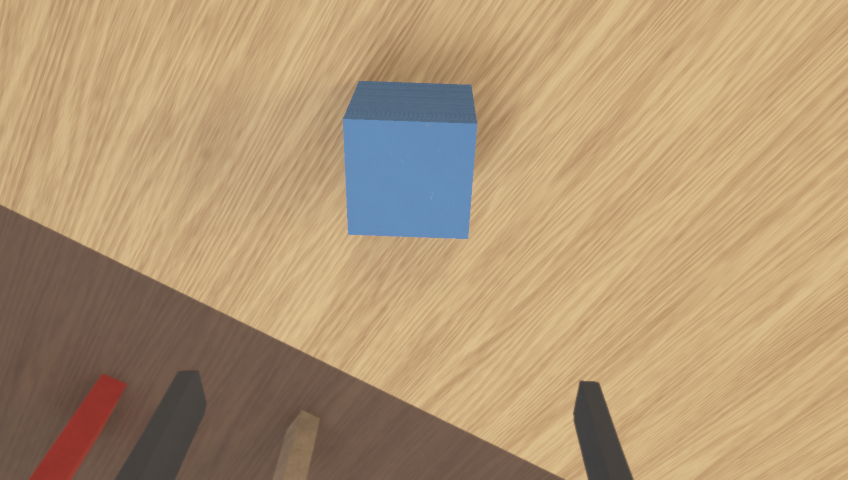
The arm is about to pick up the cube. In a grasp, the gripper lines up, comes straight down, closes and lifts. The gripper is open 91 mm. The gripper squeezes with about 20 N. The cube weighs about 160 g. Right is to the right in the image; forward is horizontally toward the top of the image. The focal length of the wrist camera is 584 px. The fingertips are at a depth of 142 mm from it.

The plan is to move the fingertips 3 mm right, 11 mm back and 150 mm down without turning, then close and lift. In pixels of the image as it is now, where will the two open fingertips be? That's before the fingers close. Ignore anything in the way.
[325, 171] and [517, 175]

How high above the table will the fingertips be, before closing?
40 mm

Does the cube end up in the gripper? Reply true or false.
true

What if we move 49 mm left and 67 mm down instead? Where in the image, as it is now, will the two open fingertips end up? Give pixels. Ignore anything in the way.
[128, 241] and [392, 247]

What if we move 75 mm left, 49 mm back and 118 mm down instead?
[151, 274] and [347, 278]

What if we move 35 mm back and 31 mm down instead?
[257, 395] and [542, 402]

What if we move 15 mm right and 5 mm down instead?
[268, 373] and [632, 383]

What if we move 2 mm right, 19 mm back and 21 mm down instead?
[248, 381] and [560, 390]

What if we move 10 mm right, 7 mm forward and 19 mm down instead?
[258, 314] and [601, 323]

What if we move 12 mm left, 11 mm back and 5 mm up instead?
[157, 433] and [525, 444]
